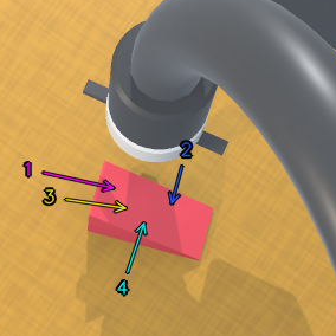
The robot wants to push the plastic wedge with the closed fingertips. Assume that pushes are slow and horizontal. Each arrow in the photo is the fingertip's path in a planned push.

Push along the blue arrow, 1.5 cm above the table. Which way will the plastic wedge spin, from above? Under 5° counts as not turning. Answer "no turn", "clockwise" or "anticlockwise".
clockwise
